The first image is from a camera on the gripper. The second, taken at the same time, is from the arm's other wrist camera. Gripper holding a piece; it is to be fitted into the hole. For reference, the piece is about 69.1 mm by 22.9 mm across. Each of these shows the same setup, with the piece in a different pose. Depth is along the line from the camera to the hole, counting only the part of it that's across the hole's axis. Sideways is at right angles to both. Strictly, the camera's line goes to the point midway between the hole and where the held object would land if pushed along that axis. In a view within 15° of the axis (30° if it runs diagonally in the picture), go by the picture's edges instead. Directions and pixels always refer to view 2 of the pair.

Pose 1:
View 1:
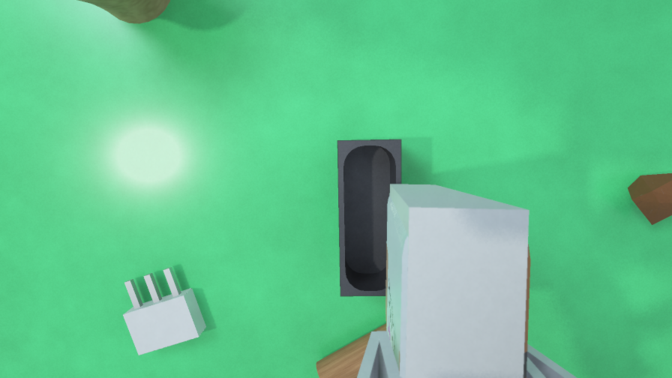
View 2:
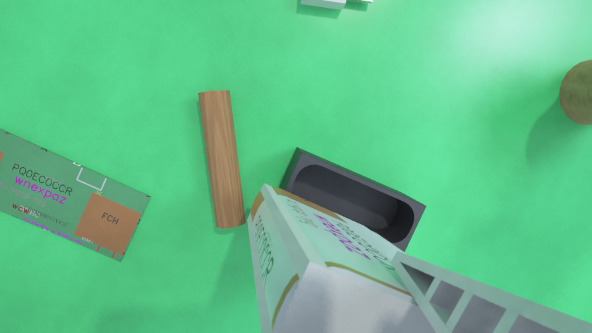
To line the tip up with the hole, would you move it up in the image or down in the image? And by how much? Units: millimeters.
up, 10.1 mm

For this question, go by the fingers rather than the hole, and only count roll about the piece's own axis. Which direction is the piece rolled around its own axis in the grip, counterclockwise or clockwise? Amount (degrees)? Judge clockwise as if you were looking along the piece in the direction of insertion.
0°

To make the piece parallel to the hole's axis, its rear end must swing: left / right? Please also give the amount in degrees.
left, 5°

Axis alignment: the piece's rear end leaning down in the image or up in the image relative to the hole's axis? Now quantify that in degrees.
up, 2°

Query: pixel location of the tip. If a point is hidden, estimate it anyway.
(312, 226)

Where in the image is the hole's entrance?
(354, 204)

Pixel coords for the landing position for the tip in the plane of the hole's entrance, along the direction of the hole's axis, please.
(311, 223)

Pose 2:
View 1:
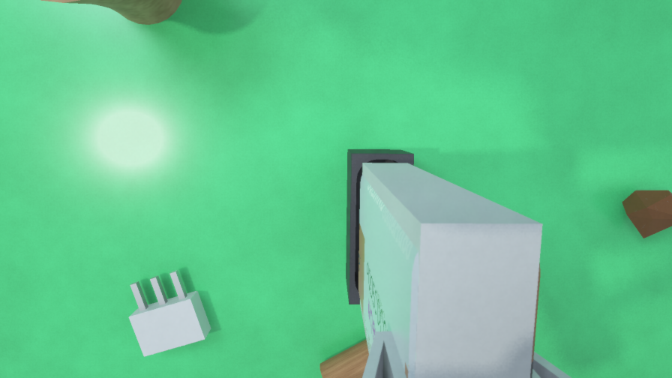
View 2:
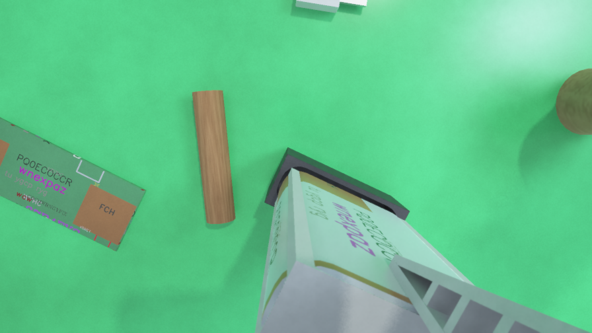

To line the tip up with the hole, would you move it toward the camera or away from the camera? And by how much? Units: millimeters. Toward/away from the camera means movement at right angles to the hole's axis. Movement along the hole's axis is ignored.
0.0 mm

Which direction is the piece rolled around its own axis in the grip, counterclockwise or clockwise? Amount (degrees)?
0°

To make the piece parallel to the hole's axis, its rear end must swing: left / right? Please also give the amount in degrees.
0°

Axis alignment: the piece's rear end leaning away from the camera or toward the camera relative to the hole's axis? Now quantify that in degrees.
0°

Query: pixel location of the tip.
(339, 211)

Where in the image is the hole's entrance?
(337, 207)

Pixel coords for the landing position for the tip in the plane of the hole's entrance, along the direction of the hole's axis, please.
(337, 207)

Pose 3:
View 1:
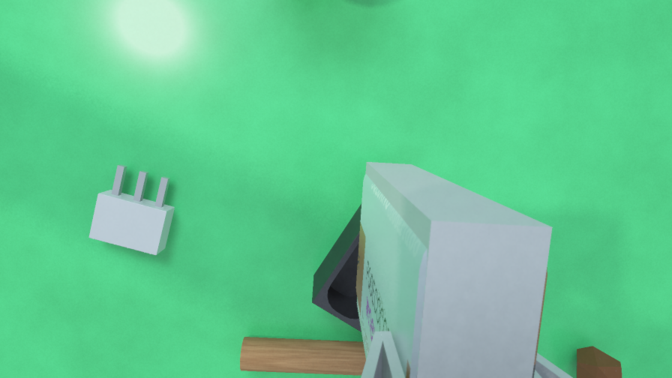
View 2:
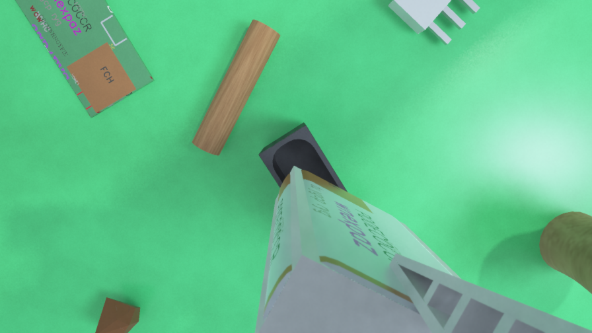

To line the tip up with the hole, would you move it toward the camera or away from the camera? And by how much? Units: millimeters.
toward, 9.1 mm

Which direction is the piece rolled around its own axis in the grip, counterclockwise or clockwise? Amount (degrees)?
clockwise, 3°

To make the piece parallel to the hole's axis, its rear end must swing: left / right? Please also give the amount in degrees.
left, 1°

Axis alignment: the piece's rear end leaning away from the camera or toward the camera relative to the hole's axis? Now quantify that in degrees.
0°

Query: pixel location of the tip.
(339, 211)

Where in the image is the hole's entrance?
(319, 198)

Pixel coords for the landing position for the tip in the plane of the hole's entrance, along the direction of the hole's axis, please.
(338, 208)

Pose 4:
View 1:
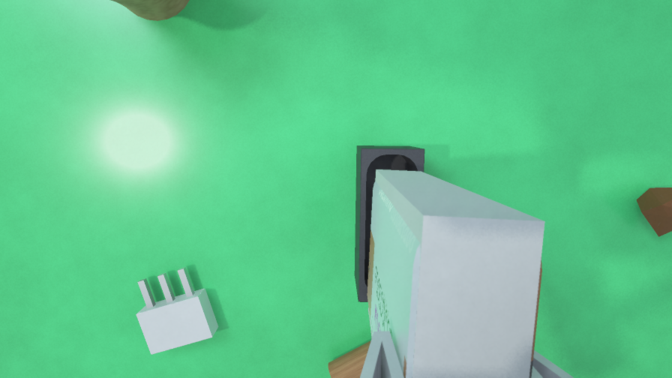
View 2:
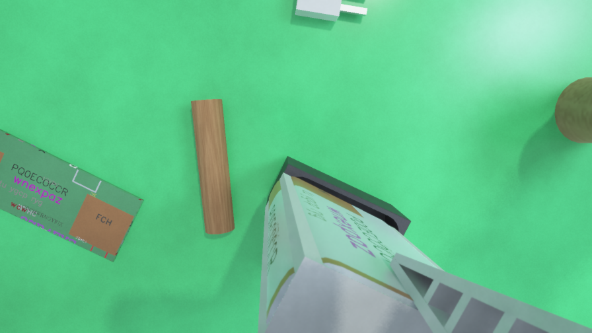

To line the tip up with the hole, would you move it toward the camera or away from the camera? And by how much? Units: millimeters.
away, 4.3 mm

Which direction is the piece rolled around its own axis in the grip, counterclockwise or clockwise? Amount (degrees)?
clockwise, 2°

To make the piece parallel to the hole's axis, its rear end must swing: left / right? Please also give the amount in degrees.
left, 2°

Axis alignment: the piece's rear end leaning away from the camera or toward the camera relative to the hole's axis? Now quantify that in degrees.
0°

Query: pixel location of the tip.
(330, 217)

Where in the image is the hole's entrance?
(338, 217)

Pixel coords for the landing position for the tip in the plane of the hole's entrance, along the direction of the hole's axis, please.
(328, 214)
